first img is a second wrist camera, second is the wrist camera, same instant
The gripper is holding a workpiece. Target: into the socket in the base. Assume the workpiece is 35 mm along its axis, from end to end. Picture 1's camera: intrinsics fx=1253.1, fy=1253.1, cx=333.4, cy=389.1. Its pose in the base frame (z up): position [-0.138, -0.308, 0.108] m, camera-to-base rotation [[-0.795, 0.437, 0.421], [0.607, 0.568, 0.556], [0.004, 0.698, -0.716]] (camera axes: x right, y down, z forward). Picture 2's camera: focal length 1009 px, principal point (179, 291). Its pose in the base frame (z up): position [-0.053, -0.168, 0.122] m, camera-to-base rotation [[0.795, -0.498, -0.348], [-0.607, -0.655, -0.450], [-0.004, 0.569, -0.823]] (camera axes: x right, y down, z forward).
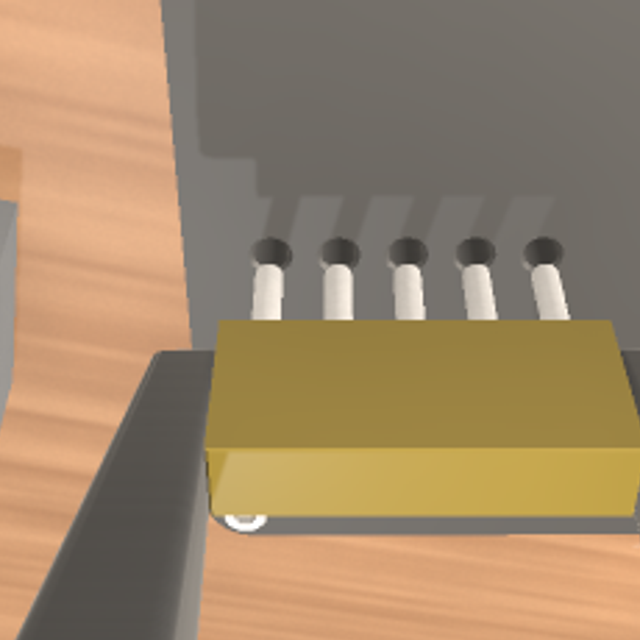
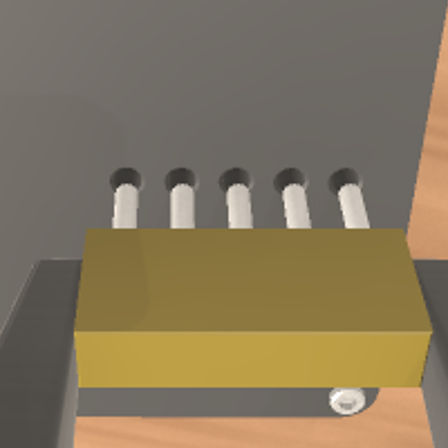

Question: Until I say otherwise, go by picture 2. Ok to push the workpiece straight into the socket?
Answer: Yes. It's lined up and straight, so slide it straight in.

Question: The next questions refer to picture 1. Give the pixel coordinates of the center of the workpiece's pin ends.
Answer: (406, 275)

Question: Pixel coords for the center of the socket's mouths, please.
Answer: (406, 255)

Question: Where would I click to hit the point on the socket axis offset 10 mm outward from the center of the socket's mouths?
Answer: (410, 304)

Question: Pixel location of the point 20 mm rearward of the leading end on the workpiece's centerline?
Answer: (415, 384)

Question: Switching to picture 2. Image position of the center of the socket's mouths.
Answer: (236, 181)

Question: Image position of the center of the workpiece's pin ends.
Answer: (238, 193)

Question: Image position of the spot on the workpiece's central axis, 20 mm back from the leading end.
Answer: (245, 280)

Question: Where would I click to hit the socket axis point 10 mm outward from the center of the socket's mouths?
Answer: (239, 221)

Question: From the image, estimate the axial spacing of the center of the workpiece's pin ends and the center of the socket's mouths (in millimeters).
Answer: 3.6

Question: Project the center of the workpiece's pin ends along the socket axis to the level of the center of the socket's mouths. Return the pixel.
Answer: (237, 179)

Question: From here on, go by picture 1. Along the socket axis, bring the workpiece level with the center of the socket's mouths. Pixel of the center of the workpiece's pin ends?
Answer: (405, 258)
